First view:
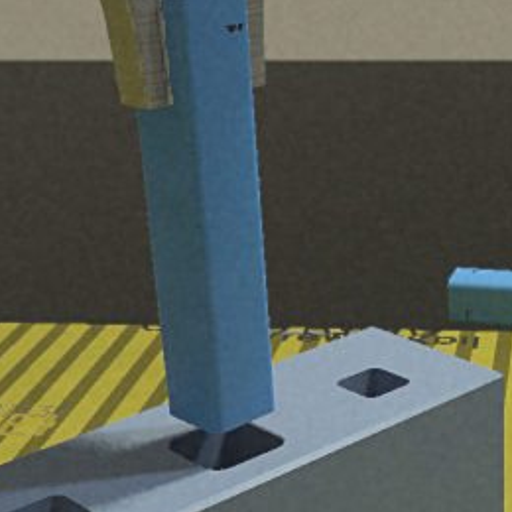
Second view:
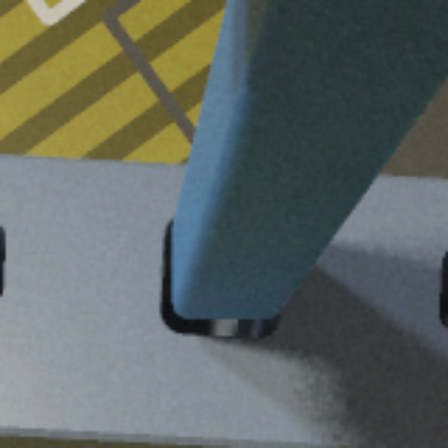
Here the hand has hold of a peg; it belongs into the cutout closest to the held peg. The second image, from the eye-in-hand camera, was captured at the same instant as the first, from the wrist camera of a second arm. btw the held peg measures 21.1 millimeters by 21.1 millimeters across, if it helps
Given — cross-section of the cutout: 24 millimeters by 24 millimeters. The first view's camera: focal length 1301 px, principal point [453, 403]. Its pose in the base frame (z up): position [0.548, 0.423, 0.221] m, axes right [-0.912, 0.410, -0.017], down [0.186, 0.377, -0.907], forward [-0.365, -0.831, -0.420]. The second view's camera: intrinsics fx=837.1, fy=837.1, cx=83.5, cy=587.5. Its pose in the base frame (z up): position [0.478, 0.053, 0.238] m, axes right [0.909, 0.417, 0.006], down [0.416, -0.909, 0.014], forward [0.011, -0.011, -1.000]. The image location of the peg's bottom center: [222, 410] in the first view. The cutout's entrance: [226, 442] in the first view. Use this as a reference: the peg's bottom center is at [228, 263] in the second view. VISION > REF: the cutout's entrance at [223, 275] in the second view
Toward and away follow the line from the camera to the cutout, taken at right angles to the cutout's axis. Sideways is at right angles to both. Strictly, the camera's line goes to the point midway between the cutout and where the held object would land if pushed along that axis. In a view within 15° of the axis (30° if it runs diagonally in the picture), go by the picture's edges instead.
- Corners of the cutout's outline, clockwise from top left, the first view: [161, 444], [235, 415], [290, 441], [216, 473]
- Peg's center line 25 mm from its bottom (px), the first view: [214, 320]
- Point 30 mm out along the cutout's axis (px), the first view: [215, 336]
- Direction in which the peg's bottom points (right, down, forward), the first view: [0.01, 0.91, 0.42]
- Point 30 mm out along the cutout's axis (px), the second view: [254, 210]
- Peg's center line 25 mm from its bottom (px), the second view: [254, 204]
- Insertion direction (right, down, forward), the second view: [-0.01, -0.01, 1.00]
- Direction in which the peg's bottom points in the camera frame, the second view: [0.00, -0.01, 1.00]
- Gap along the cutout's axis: 0.0088 m
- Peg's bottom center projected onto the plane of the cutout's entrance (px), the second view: [220, 280]
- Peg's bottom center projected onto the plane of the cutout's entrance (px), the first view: [225, 441]
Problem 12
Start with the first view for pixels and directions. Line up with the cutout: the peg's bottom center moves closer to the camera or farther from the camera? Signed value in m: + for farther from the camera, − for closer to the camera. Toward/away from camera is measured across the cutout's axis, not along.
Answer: -0.0011
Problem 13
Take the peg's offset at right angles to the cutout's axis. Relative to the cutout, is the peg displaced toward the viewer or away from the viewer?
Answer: Away from the viewer
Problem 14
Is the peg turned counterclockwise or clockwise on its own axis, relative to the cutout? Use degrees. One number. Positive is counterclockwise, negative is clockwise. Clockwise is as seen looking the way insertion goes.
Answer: 3
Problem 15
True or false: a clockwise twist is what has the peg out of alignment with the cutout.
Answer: False
